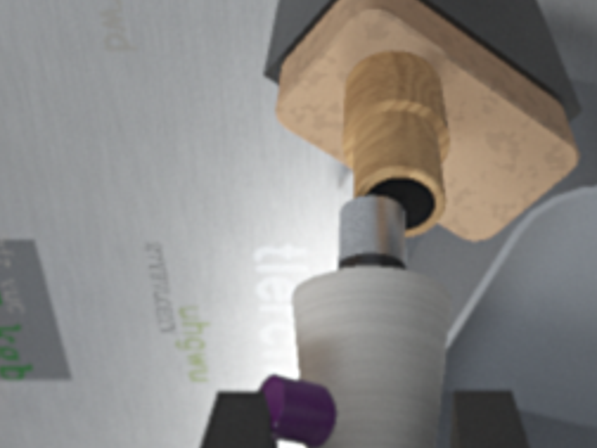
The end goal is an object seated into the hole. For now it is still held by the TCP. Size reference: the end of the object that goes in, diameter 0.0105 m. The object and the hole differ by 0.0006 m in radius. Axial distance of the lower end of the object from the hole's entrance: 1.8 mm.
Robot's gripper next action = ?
Swing the object's rear end 19 degrees toward the viewer, pivoting on its tip. Shift the object 0.004 m to the right. Then push it straight in.
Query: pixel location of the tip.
(371, 211)
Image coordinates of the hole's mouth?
(399, 204)
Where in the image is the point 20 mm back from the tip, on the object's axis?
(370, 341)
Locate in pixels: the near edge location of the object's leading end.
(370, 196)
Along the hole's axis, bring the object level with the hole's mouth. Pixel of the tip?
(371, 203)
